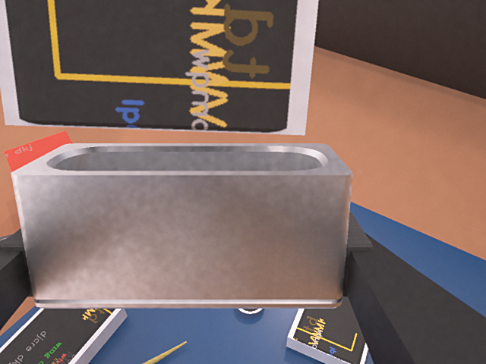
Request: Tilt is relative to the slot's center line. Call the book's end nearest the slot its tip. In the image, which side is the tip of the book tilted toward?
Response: Left
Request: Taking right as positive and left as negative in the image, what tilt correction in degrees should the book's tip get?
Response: 3°
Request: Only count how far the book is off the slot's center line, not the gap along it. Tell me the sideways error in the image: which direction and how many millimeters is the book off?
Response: Left, 6 mm
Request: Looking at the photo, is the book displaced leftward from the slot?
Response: Yes
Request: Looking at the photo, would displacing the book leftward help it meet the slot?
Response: No
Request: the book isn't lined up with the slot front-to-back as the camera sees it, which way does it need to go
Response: back, away from the camera
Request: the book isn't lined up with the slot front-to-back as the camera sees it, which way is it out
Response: forward, toward the camera
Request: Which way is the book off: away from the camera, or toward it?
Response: toward
